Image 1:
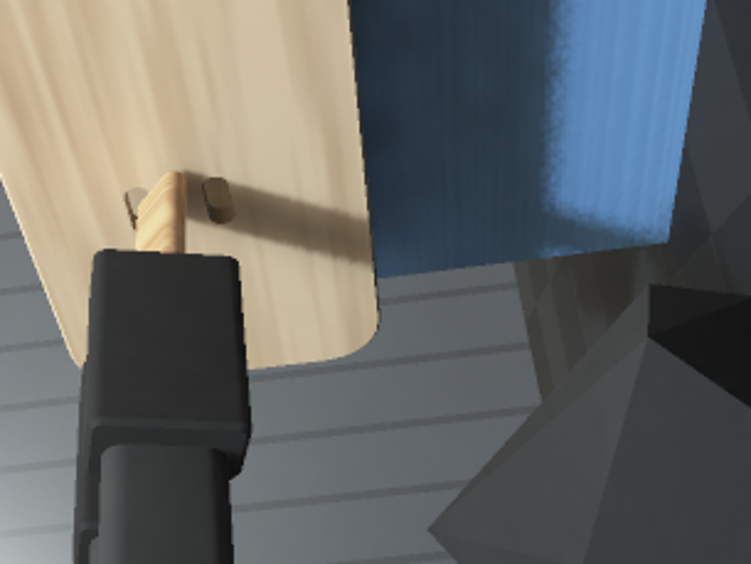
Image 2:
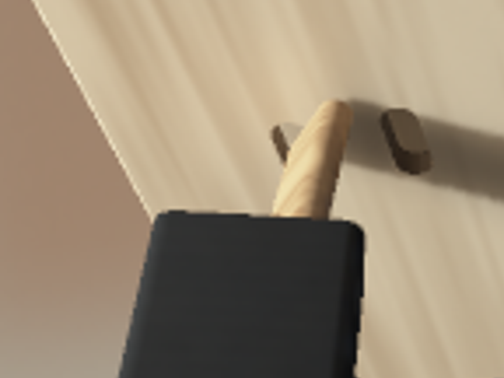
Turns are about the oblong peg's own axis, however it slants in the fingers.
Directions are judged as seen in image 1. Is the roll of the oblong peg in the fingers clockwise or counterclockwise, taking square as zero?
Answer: clockwise

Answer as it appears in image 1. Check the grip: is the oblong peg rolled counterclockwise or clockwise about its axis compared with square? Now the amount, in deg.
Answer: clockwise, 28 degrees

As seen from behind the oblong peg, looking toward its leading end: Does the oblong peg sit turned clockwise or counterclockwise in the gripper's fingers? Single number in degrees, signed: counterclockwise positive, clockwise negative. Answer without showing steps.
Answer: -28
